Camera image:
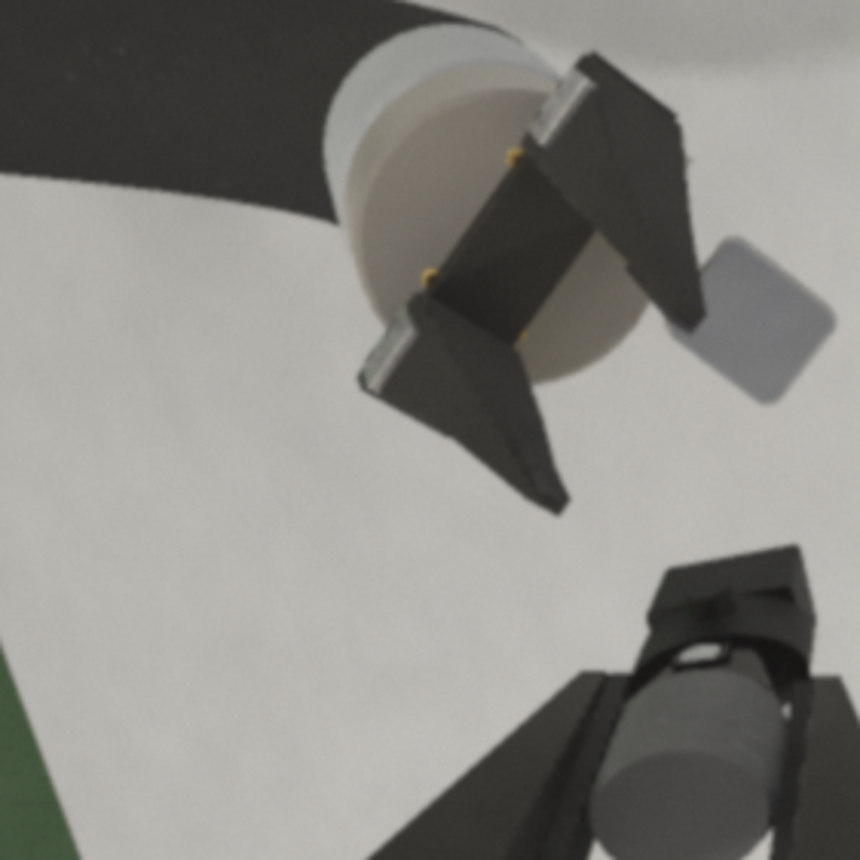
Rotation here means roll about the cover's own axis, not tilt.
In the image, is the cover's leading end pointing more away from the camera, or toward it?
Away
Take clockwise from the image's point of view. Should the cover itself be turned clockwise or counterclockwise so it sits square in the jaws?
Clockwise
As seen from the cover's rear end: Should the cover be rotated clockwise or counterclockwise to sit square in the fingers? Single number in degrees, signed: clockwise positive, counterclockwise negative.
+13
